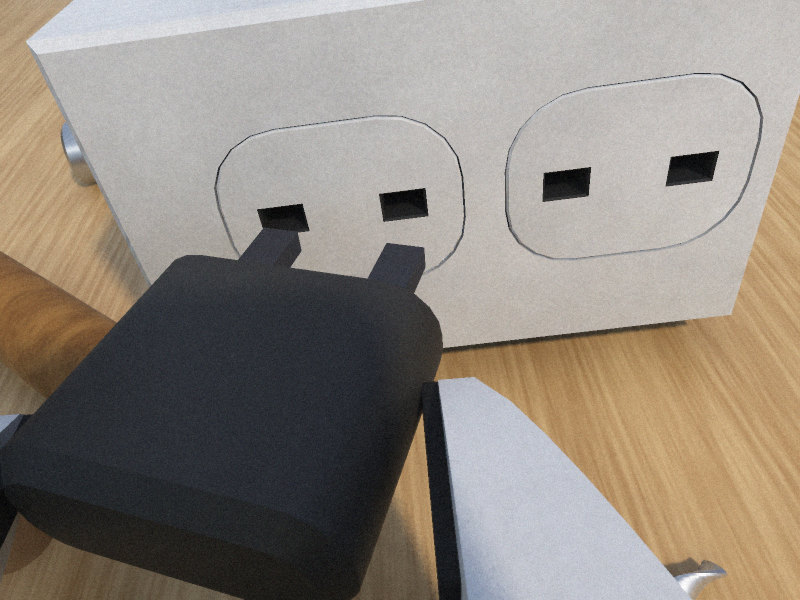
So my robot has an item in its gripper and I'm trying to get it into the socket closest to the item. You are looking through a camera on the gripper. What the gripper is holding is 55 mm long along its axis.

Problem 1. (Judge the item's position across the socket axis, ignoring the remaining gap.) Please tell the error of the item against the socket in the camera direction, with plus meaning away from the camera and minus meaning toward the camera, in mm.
-0.9 mm
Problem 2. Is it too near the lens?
Yes
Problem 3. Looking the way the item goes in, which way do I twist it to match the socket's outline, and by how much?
Counterclockwise, 3°
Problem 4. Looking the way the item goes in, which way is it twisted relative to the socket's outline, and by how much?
Clockwise, 3°
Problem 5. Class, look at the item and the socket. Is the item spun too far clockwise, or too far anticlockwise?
clockwise
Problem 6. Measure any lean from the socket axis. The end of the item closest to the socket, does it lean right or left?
It leans right.
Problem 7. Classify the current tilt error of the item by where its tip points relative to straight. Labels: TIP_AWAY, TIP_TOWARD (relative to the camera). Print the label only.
TIP_TOWARD
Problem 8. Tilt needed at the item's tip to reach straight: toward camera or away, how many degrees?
Away, 3°
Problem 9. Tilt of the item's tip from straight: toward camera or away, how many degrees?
Toward, 3°
